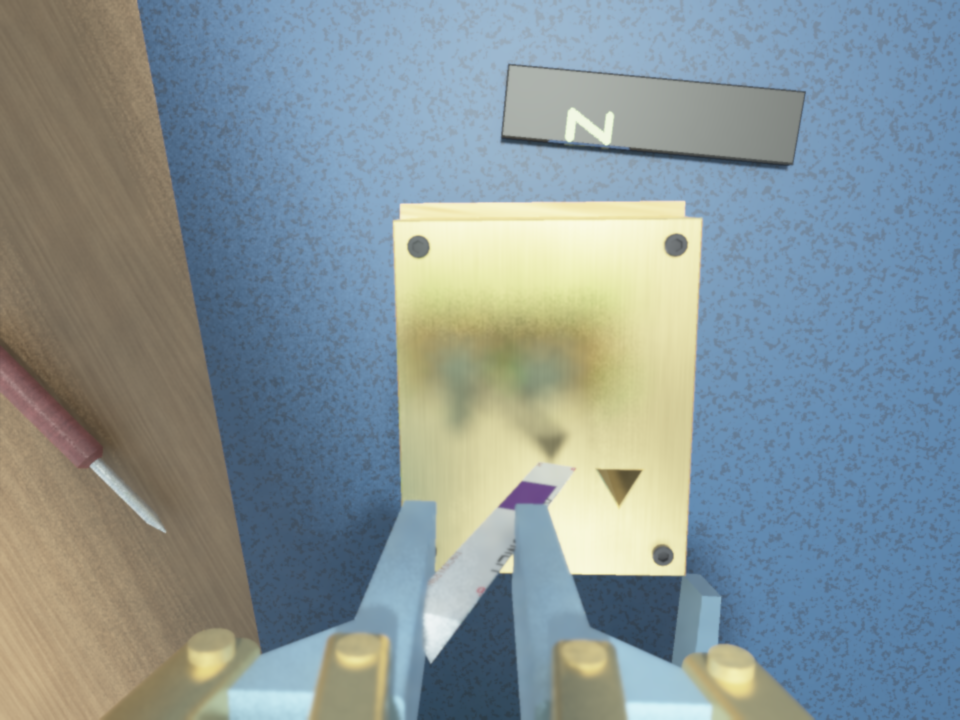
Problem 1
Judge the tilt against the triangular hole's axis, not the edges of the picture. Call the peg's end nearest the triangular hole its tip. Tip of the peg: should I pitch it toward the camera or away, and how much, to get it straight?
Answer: Toward, 5.4°
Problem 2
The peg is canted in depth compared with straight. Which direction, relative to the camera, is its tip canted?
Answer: Away from the camera
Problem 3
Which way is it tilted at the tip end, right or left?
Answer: right
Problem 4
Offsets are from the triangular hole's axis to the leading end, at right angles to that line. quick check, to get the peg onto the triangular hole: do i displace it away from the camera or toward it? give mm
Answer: away from the camera, 8.9 mm
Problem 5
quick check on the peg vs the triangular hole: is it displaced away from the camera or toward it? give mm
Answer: toward the camera, 8.9 mm
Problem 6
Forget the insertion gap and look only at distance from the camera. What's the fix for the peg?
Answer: Move it away from the camera.
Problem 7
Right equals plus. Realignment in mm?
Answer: 12.6 mm
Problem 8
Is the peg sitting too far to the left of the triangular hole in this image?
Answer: Yes
